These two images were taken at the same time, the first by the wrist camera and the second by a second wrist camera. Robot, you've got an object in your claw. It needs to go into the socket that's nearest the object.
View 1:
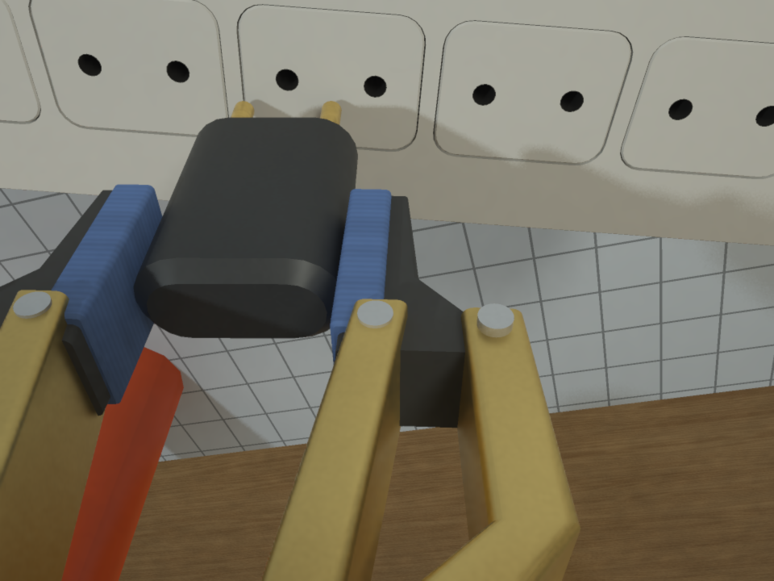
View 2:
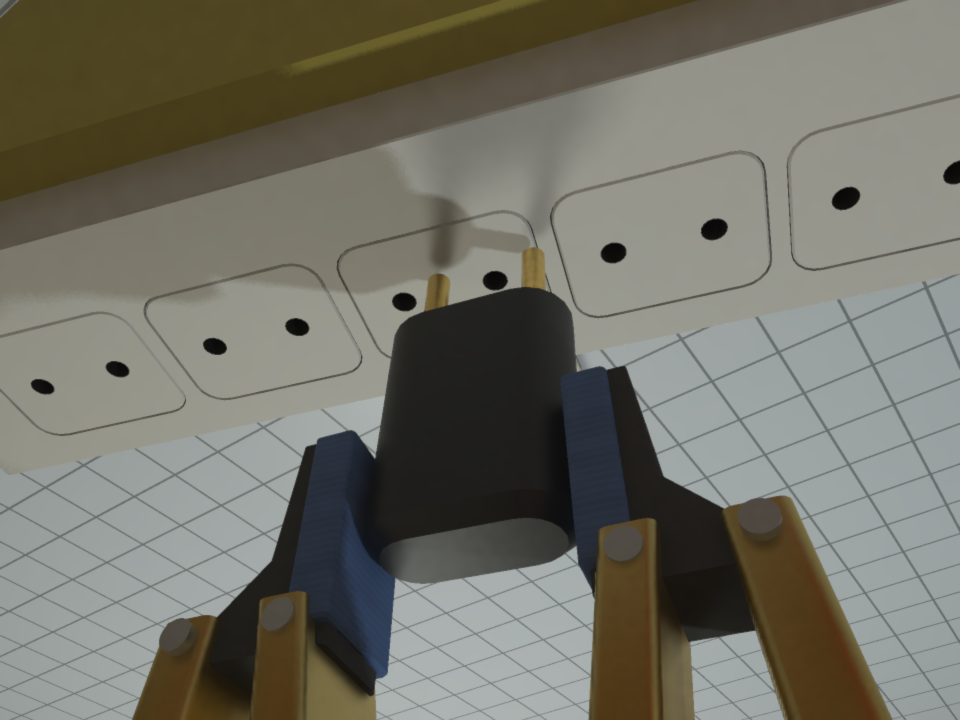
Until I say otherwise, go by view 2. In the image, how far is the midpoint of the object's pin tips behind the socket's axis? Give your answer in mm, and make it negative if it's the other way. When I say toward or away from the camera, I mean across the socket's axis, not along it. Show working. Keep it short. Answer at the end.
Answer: View 2: leading end at (485, 268), socket at (449, 291)
View 1: leading end at (288, 109), socket at (331, 83)
Let g be the gap along the axis, d the offset away from view 2's camera, and s the offset to the right in view 2
s ≈ 6.9 mm
In view 2 it looks -4.8 mm out along the axis: 0.63 g + 0.78 d - 0.03 s = -4.8
In view 1 it looks 7.7 mm out along the axis: 0.44 g - 0.89 d - 0.09 s = 7.7
Solving: g = 2.7 mm, d = -8.0 mm
Final answer: -8.0
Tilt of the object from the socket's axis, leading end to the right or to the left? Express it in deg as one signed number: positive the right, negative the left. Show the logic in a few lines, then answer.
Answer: Leading end at (485, 268)
50 mm back along its center line: (475, 476)
If it were straight, that would be at (487, 475)
The difference has a component of 11.2 px to the left
At about 6.78 px/mm, that's 11.2 / 6.78 = 1.7 mm
Its rear end leans asin(1.7 / 50) = 2° that way, so its leading end points to the right
Final answer: 2
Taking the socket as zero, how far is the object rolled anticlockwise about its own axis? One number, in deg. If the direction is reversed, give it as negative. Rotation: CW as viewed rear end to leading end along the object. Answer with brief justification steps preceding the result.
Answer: Across its leading end, its midline runs from (429, 283) to (543, 252)
Matched to the socket, that would run from (427, 280) to (544, 255)
So it's rolled about 4° anticlockwise
Final answer: 4
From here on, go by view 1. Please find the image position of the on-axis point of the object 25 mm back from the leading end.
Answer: (272, 172)
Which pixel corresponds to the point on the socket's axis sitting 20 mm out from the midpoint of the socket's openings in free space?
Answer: (320, 129)
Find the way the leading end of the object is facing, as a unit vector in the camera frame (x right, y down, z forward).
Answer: [0.01, -0.68, 0.74]
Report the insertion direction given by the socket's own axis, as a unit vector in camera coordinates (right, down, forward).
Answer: [0.05, -0.67, 0.74]
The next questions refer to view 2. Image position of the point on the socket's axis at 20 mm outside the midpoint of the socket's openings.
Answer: (446, 361)
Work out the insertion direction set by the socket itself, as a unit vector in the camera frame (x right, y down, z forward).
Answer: [0.00, -0.69, 0.72]
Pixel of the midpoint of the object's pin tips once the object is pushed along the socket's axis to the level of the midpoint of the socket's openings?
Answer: (485, 259)
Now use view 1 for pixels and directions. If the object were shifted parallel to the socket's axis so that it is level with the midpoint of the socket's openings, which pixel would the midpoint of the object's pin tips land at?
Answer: (290, 103)
